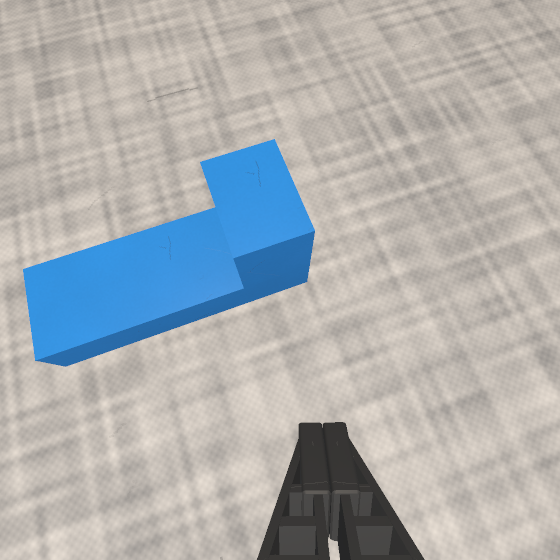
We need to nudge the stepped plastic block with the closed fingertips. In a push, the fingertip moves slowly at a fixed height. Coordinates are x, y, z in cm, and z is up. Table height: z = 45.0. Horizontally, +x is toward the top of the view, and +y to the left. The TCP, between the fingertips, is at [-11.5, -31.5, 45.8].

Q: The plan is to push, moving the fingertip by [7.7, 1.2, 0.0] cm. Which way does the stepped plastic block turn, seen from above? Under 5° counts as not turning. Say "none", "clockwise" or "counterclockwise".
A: counterclockwise
